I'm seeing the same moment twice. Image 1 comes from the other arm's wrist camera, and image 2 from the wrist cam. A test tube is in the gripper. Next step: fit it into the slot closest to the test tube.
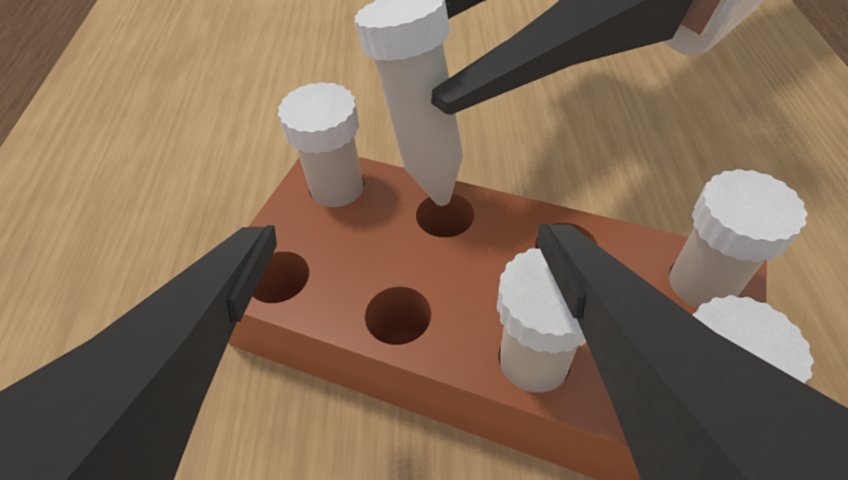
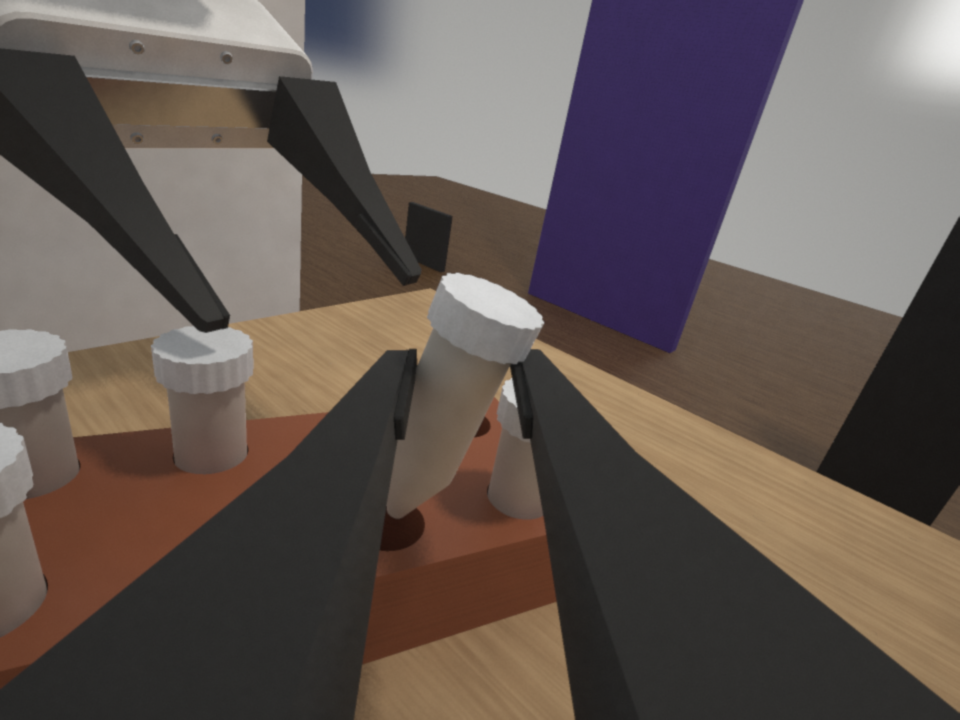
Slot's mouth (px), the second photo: [388, 522]
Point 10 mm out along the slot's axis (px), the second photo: [390, 499]
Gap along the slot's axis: 6.1 mm
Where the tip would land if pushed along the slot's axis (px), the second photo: [394, 525]
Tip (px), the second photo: [395, 511]
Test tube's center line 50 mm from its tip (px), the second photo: [451, 390]
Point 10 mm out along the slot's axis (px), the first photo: [444, 198]
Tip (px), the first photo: [442, 201]
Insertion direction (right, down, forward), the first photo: [0.05, 0.61, 0.79]
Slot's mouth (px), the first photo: [445, 214]
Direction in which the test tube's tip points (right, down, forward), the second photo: [-0.39, 0.82, 0.41]
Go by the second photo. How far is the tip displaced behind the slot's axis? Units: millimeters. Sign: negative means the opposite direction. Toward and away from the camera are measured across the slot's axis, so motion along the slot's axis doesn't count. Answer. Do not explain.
-1.0
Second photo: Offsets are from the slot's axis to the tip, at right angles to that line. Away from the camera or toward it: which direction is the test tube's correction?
Away from the camera.
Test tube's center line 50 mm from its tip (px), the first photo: [418, 92]
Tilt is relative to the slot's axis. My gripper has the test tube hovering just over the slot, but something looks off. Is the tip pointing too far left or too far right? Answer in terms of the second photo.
Too far left.
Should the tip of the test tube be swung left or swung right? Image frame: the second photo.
It should be swung right.
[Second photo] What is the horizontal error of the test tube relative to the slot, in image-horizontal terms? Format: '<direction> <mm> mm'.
right 2.1 mm
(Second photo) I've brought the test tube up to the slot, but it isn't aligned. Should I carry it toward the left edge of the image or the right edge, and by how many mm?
The left edge, 2.1 mm
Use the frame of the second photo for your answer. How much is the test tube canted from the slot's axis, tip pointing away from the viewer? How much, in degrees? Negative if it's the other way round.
+1
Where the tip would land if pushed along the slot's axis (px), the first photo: [443, 210]
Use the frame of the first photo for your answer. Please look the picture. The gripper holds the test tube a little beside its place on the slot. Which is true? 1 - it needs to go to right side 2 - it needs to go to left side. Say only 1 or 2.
1
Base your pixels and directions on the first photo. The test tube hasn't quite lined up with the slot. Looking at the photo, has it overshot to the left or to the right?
It has overshot to the left.
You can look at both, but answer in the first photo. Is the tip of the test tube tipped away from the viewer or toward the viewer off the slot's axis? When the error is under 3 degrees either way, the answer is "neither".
Toward
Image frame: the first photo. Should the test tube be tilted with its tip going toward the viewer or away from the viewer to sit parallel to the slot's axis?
Away
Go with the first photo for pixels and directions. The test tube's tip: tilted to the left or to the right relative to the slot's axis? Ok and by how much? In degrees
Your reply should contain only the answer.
Right, 9 degrees
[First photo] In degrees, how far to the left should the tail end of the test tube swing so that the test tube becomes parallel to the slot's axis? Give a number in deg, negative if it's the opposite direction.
-9
